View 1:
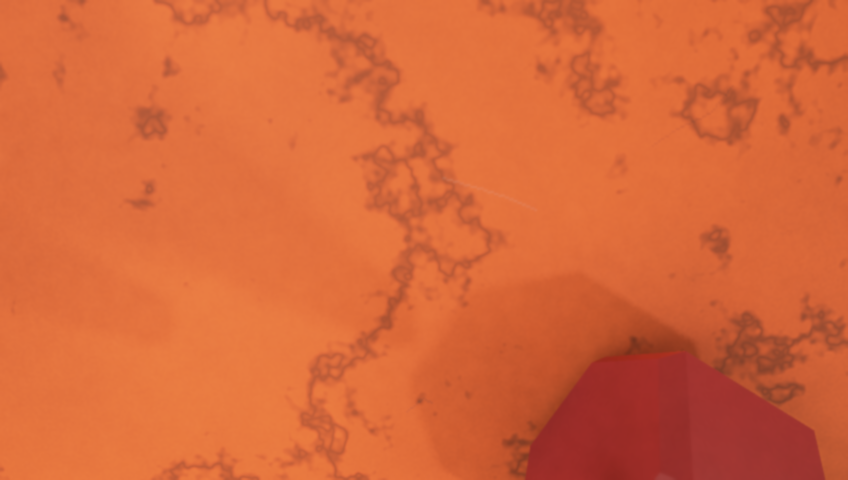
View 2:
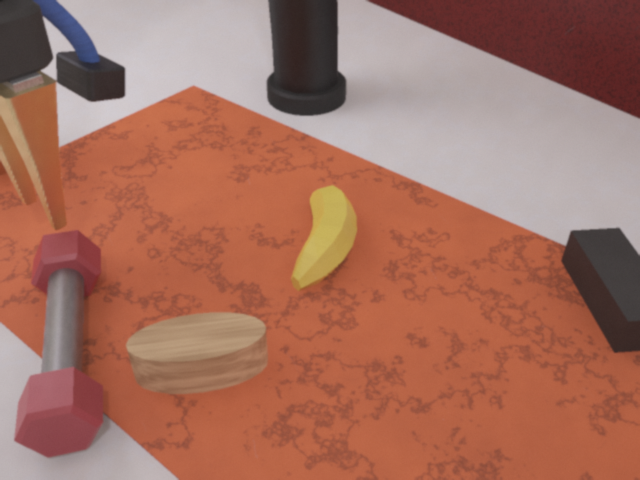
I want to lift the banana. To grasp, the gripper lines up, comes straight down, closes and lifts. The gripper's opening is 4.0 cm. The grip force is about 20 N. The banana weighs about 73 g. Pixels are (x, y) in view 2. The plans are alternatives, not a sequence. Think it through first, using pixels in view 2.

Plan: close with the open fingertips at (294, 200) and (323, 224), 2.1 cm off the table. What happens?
Way in: a finger hits the banana at (326, 213).
Answer: A finger hits the banana on the way in.

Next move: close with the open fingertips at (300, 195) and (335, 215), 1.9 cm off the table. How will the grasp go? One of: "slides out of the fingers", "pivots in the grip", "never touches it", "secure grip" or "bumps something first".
Way in: a finger hits the banana at (336, 208).
Answer: bumps something first
